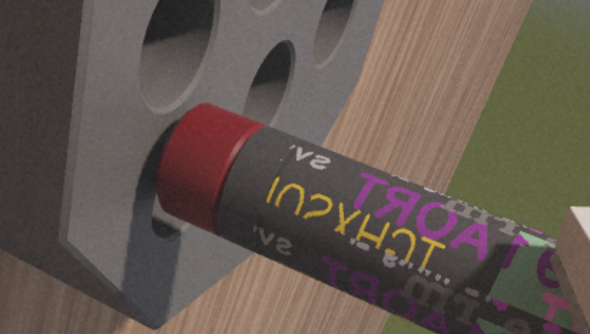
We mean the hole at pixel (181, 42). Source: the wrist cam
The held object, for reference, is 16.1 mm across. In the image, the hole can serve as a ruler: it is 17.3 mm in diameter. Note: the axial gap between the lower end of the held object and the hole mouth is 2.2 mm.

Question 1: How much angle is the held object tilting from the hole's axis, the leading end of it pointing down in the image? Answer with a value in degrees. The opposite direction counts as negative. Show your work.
Leading end at x=184, y=157
50 mm back along its center line: x=531, y=302
If it were straight, that would be at x=525, y=314
The difference has a component of 13.9 px up in the image
At about 8.36 px/mm, that's 13.9 / 8.36 = 1.7 mm
Its rear end leans asin(1.7 / 50) = 2° that way, so its leading end points down in the image
=> 2
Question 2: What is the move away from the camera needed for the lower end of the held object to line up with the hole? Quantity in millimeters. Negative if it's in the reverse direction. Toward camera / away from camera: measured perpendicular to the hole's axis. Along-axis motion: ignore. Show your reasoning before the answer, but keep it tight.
Leading end at x=184, y=157, hole at x=181, y=42
Gap along the axis ≈ 2.2 mm
Pushed straight in, it lands at x=171, y=151
Its miss has a component of 28.8 px away from the camera
Scale that way ≈ 3.4 px/mm
Offset = 28.8 / 3.4 = 8.5 mm
=> -8.5
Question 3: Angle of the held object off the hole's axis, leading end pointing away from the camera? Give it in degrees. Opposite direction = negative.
1
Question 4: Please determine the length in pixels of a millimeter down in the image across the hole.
8.4
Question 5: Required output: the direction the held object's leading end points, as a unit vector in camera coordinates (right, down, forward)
[-0.86, -0.42, 0.28]
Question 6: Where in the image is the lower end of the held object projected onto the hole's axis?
x=196, y=48
